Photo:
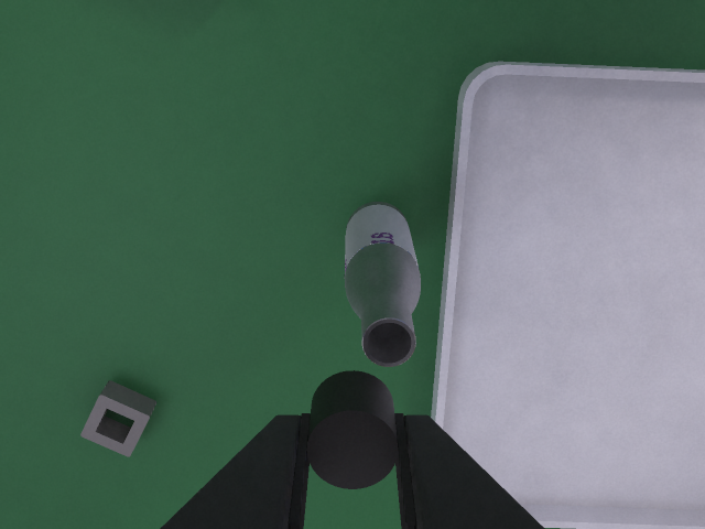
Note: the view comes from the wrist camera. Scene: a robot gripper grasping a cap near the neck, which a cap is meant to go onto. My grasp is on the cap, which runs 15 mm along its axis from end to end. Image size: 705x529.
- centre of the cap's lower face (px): (352,406)
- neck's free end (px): (389,343)
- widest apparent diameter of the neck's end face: 54 px
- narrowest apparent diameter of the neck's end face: 49 px
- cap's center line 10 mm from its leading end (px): (352,435)
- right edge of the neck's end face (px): (416,341)
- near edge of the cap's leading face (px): (350,369)
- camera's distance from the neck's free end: 15.5 cm
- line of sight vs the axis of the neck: 25°
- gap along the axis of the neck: 10.5 mm
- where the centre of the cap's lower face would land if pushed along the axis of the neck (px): (352,380)
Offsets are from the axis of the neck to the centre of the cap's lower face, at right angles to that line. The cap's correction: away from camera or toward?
Toward the camera.
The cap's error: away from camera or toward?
Away from the camera.
